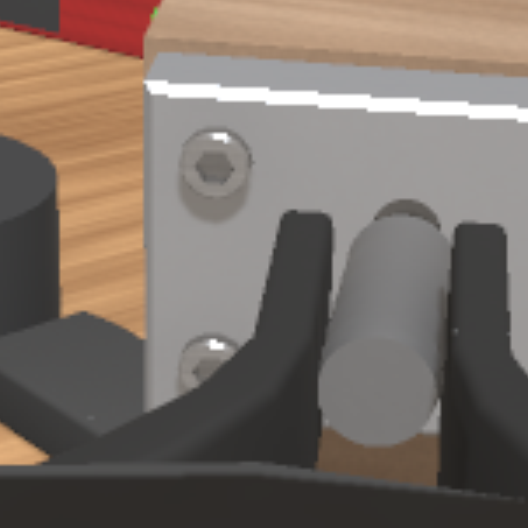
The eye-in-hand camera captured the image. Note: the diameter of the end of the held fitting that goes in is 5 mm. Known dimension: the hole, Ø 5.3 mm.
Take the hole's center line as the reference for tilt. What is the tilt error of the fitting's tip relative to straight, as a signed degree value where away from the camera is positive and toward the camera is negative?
+4°
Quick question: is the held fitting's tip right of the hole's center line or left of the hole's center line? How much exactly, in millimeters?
0.1 mm right
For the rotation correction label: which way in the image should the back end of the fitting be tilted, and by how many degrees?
Right, 2°
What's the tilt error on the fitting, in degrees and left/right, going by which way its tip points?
2° right
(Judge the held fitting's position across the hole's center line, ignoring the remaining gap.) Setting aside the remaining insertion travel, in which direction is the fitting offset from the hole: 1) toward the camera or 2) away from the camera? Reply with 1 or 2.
1
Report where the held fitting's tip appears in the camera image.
[406, 243]
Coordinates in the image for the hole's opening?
[406, 231]
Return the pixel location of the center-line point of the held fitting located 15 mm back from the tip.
[390, 325]
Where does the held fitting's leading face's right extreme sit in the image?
[442, 247]
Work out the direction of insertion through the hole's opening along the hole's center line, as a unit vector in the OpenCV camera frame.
[0.00, -0.43, 0.90]
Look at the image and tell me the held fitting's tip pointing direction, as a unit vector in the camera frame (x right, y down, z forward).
[0.04, -0.37, 0.93]
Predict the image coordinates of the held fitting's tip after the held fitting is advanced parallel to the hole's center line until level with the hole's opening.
[411, 181]
